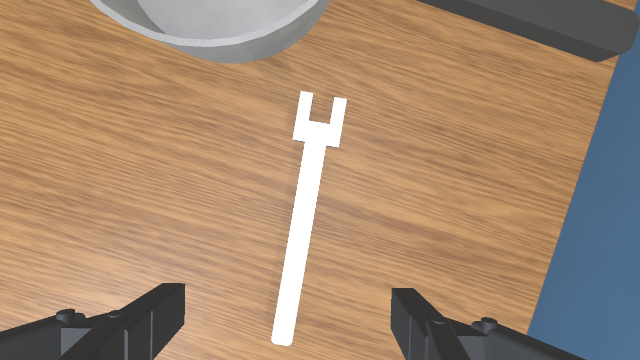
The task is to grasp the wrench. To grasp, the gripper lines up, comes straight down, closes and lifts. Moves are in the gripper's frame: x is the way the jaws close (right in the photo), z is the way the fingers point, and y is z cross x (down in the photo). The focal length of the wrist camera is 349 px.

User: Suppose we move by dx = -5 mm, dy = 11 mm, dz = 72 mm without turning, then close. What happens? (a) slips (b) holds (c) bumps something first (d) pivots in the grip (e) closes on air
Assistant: e
